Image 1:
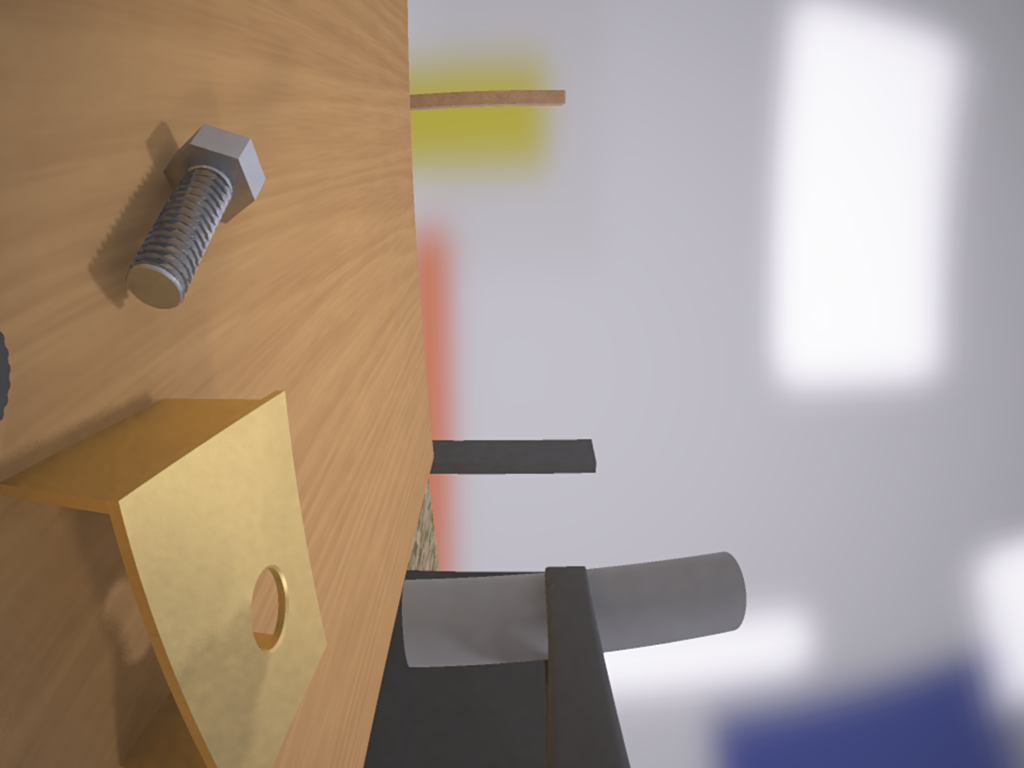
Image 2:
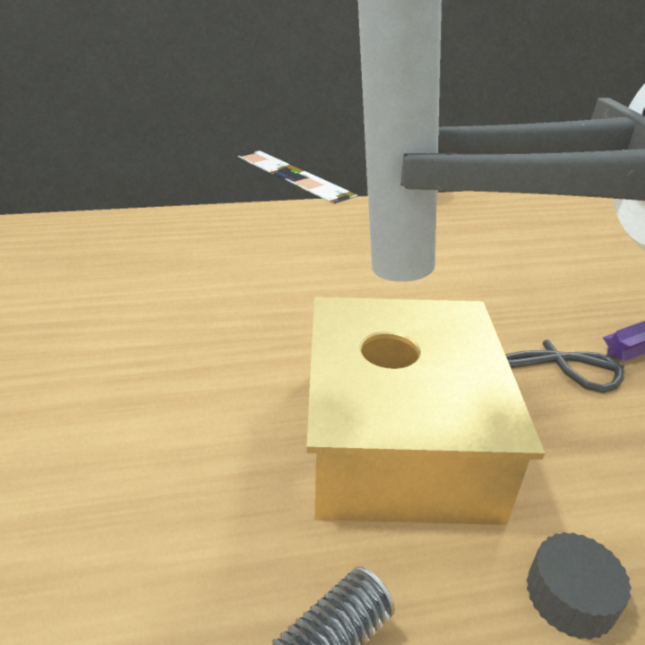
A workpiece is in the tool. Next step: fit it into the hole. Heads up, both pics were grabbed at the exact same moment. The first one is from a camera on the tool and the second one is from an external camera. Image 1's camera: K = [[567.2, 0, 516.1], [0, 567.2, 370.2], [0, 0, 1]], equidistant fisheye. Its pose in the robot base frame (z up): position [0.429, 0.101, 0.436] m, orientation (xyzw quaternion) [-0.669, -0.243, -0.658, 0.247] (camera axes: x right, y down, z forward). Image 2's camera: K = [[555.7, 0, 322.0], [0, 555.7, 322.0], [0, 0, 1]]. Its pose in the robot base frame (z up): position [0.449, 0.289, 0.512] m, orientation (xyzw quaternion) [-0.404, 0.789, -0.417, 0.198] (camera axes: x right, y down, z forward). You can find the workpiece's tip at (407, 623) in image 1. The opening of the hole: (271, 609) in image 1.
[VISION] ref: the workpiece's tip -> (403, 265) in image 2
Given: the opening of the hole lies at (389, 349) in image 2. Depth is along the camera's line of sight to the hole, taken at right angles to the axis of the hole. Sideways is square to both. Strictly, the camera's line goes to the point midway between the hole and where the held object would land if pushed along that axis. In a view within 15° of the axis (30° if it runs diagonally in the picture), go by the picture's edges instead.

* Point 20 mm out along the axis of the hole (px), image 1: (332, 615)
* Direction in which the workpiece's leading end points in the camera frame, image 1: [-0.99, 0.04, -0.10]
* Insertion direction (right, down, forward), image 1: [-1.00, 0.01, 0.01]
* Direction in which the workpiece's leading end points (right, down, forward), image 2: [0.10, 0.82, 0.57]
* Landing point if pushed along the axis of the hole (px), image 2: (392, 349)
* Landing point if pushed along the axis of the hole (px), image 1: (269, 611)

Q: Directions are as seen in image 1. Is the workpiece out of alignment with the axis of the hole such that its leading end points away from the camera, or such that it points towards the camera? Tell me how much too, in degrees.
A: 5 deg towards

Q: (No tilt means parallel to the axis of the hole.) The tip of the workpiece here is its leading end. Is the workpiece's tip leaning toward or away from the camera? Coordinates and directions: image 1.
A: It's leaning toward the camera.

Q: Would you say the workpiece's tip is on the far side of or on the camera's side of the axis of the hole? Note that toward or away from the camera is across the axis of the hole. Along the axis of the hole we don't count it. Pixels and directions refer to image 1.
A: Camera's side

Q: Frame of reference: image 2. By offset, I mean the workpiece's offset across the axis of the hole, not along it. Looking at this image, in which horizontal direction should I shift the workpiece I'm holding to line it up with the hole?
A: To the left.
